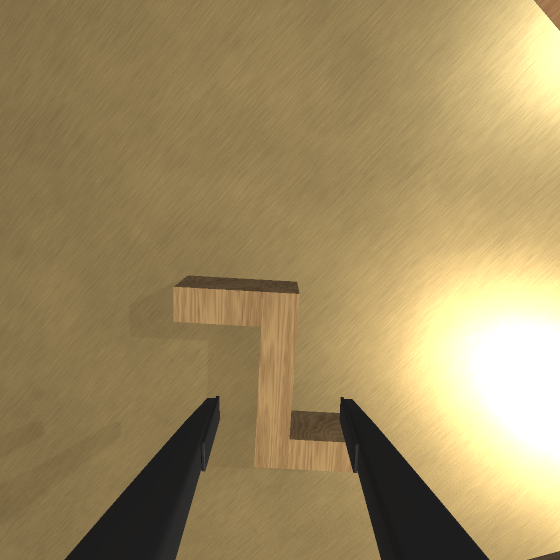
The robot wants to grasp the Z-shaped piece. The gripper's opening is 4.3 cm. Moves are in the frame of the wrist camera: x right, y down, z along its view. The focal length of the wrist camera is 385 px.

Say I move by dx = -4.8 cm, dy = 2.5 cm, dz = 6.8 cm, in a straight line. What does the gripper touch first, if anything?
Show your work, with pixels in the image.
Path of the gripper's tip: (279, 408) to (190, 412)
Height above the table: 11.2 cm to 5.1 cm
Nothing is in the way.
Answer: Nothing
